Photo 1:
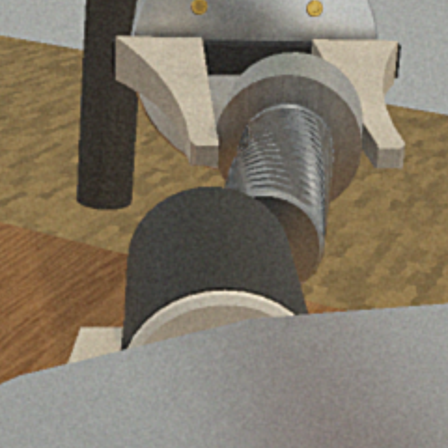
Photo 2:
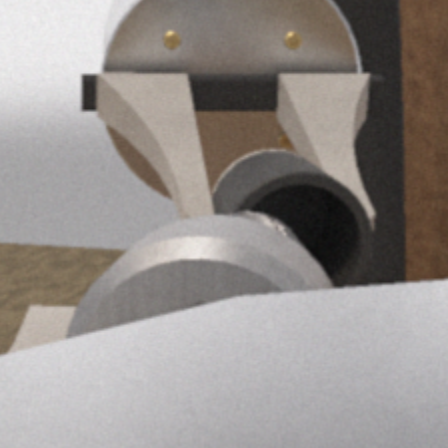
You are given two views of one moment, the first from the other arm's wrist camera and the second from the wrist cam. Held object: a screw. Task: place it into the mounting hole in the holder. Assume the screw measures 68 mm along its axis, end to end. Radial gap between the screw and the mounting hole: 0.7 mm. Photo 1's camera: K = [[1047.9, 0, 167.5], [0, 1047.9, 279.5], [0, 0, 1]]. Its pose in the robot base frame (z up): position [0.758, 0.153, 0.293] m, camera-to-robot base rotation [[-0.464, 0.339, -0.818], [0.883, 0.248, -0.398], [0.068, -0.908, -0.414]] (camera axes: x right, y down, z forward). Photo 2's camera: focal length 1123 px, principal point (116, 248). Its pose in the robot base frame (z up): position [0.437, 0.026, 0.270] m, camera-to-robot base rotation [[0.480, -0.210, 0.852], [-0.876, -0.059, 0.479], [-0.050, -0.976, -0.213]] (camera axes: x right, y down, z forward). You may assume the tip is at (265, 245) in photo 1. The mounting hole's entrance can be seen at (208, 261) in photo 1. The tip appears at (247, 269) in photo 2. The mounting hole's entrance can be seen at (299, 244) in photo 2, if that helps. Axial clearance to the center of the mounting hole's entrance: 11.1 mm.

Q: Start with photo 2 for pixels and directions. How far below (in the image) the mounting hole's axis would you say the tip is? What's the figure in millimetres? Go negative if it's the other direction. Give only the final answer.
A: 2
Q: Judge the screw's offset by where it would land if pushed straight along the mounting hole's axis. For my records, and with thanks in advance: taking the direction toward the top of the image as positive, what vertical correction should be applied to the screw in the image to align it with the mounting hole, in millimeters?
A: +2 mm
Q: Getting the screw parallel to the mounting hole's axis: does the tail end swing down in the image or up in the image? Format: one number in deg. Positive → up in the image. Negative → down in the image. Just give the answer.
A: -1.5
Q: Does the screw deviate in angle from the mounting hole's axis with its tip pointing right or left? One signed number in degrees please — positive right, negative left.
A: 10.6
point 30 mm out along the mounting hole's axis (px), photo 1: (200, 193)
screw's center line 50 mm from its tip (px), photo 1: (287, 145)
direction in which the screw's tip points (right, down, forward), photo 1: [-0.17, 0.45, -0.88]
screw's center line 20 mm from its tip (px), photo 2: (237, 293)
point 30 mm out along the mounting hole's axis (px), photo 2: (331, 282)
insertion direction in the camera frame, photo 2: [0.00, -0.19, 0.98]
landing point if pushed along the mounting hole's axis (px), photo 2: (240, 255)
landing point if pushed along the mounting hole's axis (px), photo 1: (272, 273)
